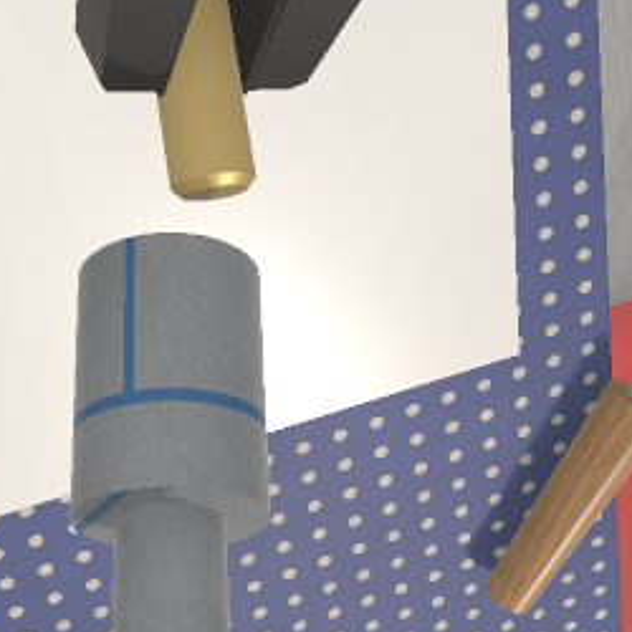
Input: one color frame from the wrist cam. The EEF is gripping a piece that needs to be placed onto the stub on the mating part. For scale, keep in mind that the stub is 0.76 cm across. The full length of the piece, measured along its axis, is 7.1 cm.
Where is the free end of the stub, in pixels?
(214, 193)

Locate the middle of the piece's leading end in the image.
(169, 275)

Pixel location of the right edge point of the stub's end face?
(248, 188)

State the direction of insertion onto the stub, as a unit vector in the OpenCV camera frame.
[-0.15, -0.96, 0.22]

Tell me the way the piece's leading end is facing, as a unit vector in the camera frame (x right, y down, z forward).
[-0.01, -0.84, 0.54]

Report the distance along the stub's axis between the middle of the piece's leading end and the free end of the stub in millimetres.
6.4 mm

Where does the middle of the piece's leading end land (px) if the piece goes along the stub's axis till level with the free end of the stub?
(158, 204)

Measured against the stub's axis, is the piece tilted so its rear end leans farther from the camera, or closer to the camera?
closer

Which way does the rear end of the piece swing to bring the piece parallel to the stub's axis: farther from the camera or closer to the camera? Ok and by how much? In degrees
20 degrees farther

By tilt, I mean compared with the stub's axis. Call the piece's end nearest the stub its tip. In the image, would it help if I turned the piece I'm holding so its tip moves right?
No

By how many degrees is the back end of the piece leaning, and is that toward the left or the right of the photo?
7°, toward the left.

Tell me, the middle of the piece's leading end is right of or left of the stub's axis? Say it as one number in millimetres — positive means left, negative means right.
+5.0

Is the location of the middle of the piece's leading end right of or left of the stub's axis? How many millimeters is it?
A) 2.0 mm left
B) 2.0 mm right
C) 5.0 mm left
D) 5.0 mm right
C
